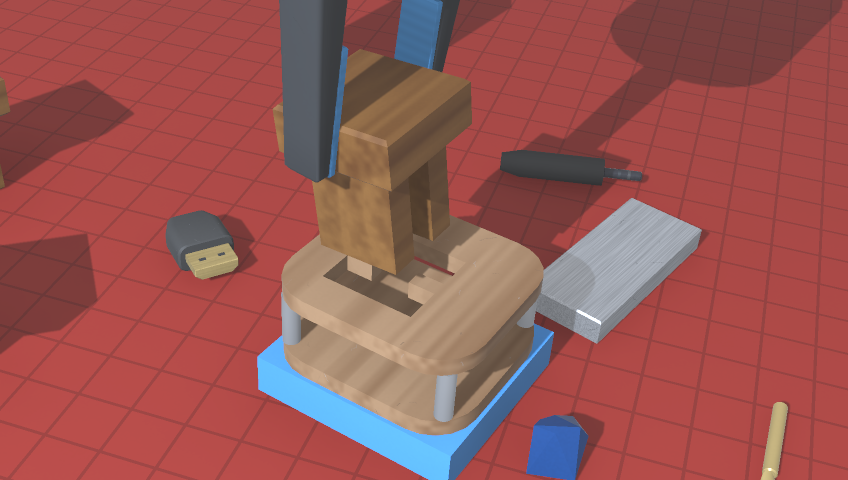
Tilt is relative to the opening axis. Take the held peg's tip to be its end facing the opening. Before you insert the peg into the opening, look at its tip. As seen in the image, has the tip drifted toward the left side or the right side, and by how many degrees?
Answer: The right side, 7 degrees

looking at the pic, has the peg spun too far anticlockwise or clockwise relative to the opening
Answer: clockwise

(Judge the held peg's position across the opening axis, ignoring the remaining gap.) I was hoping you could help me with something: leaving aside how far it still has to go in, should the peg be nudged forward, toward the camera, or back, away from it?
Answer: forward

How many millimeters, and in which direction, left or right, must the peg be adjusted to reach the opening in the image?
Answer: 3 mm, right

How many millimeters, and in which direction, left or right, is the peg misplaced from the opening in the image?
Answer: 3 mm, left
